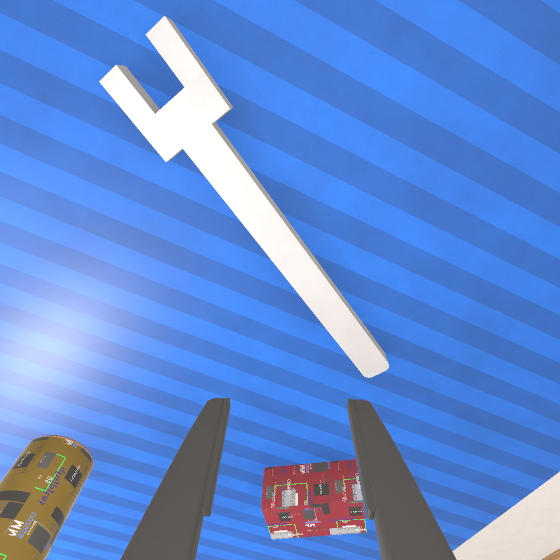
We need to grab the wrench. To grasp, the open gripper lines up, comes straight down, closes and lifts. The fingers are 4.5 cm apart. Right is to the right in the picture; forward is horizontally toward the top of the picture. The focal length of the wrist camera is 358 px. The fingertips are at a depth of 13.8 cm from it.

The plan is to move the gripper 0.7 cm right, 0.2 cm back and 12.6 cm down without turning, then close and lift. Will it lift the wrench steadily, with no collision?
No
